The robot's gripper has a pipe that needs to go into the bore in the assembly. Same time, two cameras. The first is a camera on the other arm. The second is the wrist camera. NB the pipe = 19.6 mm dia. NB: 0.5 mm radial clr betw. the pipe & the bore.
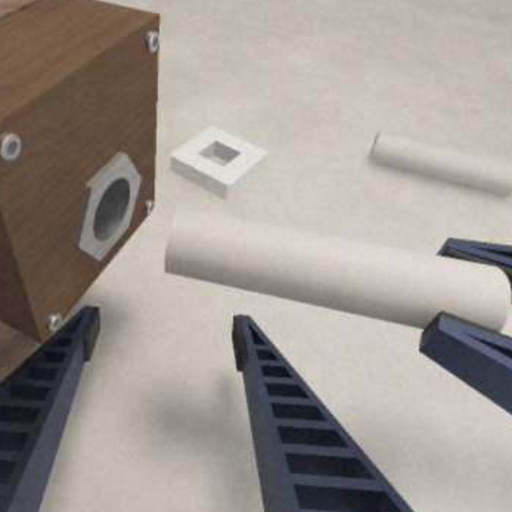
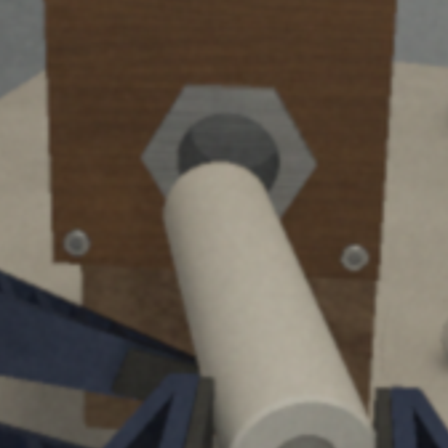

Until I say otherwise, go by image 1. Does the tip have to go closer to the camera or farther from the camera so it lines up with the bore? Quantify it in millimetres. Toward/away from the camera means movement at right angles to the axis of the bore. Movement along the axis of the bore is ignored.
closer, 1.4 mm
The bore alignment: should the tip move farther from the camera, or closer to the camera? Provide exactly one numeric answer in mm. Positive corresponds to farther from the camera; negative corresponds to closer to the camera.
-1.4
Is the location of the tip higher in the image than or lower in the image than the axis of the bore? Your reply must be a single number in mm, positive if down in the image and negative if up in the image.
1.5
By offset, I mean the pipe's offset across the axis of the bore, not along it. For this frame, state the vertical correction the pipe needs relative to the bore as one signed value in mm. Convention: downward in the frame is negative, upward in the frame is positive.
+1.5 mm
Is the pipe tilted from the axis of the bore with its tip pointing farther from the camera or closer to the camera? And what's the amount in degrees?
closer, 8°
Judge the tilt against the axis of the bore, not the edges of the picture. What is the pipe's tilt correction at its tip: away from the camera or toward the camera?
The tip needs 8° away from the camera.
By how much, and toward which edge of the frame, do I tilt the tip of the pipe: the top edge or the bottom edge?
11° toward the top edge
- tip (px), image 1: [172, 239]
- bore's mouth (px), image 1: [112, 209]
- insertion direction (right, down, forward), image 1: [-0.87, -0.36, 0.33]
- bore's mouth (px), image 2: [228, 161]
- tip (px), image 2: [216, 212]
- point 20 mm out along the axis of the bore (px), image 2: [218, 200]
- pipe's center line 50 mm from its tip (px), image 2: [261, 340]
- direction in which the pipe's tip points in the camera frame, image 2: [-0.16, -0.33, 0.93]
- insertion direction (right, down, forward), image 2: [0.07, -0.34, 0.94]
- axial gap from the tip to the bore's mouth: 20.7 mm
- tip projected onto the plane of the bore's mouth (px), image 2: [227, 170]
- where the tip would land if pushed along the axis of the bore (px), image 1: [112, 214]
